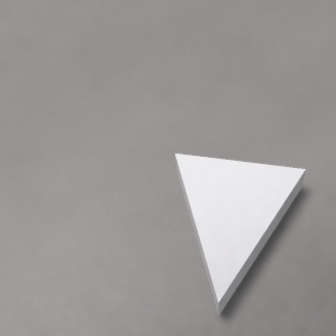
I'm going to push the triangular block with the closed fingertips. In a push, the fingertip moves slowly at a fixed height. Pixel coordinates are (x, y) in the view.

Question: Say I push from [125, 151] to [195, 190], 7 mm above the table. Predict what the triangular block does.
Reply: It slides, and turns clockwise by about 20° (seen from above).
